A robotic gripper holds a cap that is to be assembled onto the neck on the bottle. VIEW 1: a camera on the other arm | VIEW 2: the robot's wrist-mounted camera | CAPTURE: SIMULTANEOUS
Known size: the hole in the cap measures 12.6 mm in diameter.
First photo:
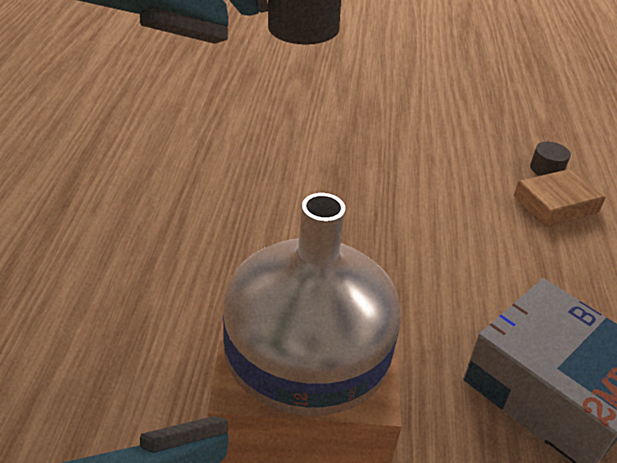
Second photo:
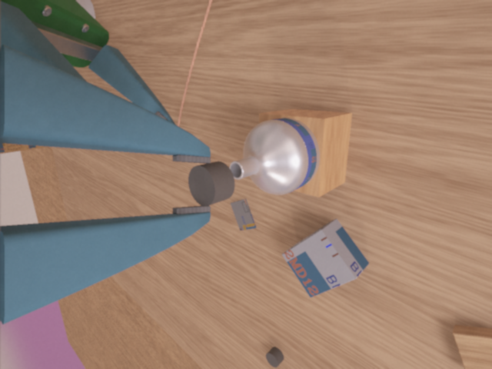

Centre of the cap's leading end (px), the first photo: (303,28)
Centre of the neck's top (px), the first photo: (323,206)
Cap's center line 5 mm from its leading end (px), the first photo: (304,8)
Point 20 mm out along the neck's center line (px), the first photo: (331,138)
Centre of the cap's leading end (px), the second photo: (221,180)
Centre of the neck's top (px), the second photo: (236,170)
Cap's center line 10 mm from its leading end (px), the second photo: (203,185)
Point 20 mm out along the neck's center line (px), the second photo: (209,178)
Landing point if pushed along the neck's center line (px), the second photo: (269,164)
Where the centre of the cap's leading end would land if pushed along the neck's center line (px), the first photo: (295,147)

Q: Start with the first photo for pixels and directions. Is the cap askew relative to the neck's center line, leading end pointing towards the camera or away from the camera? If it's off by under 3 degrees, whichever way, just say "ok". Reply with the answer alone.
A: ok

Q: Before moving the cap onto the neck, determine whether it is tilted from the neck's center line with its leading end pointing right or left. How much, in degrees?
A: 2 degrees right

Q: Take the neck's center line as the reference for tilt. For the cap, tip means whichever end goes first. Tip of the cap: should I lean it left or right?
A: Left.

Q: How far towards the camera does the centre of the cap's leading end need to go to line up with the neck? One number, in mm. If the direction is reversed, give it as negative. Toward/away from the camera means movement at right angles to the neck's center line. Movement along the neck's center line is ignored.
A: +24.3
